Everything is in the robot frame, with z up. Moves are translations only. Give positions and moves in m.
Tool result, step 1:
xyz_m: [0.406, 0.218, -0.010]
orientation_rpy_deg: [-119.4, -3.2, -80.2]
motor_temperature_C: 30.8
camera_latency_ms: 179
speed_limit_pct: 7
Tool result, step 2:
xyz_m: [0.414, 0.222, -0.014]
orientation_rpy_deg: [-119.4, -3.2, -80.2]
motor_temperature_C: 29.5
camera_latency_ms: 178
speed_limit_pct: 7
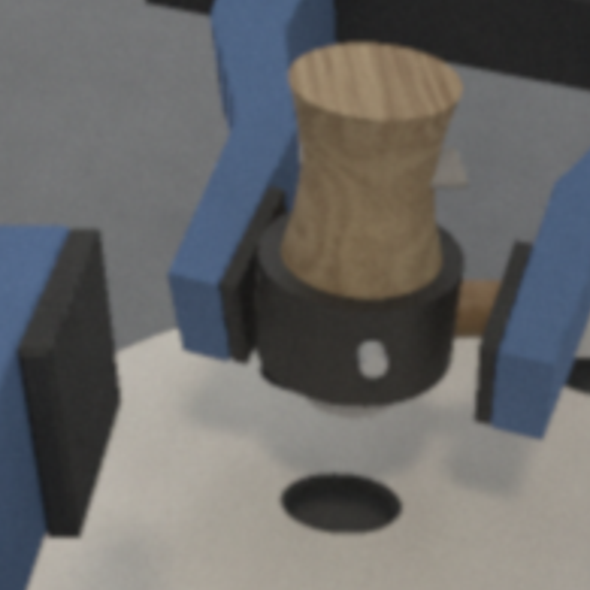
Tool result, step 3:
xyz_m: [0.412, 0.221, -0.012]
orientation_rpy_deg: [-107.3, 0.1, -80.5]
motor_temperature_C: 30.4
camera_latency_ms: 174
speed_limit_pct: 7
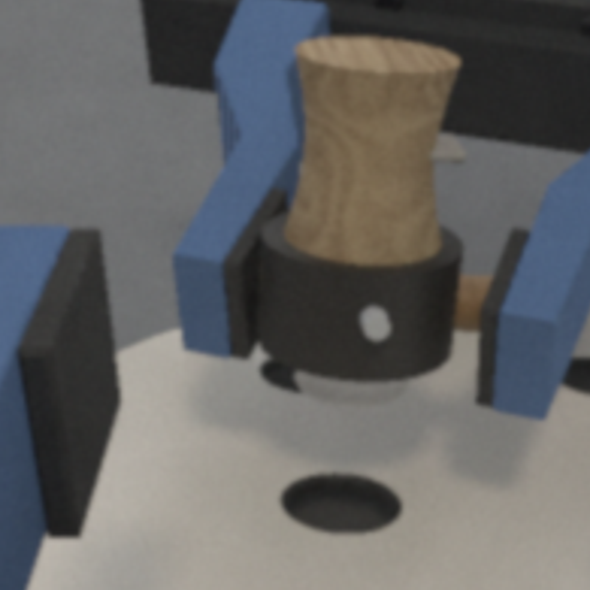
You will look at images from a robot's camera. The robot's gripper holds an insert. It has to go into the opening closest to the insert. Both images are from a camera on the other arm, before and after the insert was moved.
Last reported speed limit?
7%
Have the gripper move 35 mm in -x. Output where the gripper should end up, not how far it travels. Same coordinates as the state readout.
[0.377, 0.221, -0.012]
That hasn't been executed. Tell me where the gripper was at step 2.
[0.414, 0.222, -0.014]
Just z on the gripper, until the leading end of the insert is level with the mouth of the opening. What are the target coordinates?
[0.412, 0.221, -0.030]
